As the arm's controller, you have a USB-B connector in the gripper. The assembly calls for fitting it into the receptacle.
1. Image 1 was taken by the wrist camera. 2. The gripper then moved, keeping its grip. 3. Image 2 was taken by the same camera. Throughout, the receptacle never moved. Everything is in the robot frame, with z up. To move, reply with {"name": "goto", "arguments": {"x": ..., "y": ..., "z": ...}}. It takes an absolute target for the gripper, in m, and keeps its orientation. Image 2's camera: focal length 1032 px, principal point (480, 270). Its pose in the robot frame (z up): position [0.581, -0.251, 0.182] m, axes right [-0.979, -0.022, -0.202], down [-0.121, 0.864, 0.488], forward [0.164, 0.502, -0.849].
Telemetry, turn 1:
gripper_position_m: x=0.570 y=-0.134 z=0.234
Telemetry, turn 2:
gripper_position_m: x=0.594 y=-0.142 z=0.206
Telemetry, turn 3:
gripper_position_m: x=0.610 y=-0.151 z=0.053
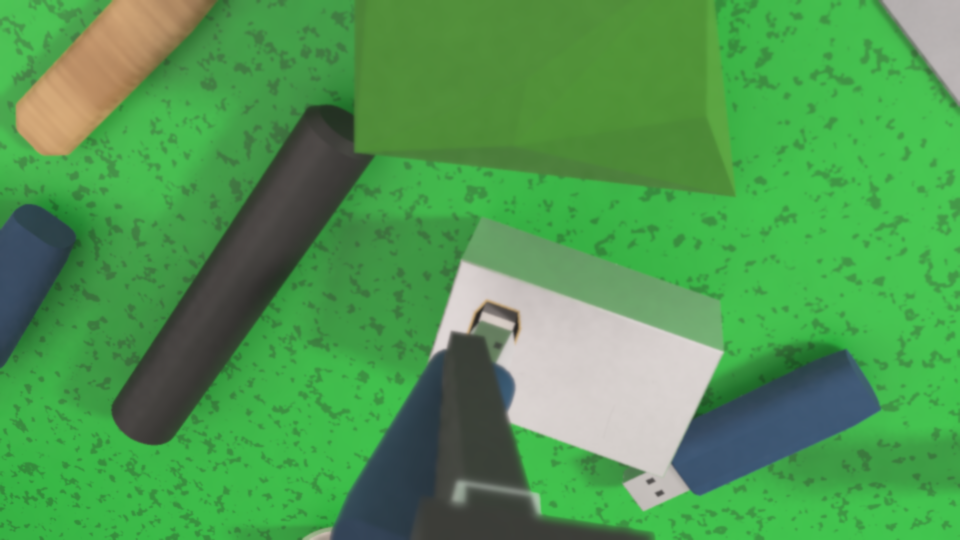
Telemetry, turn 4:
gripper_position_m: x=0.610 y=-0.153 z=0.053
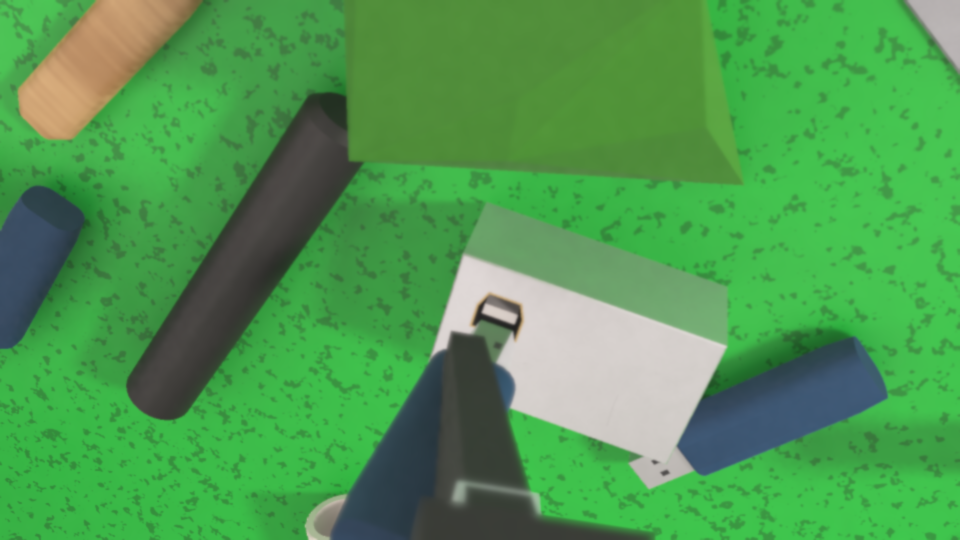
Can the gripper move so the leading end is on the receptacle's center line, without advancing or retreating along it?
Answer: {"name": "goto", "arguments": {"x": 0.612, "y": -0.148, "z": 0.053}}
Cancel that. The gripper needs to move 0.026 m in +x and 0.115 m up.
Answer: {"name": "goto", "arguments": {"x": 0.636, "y": -0.153, "z": 0.168}}
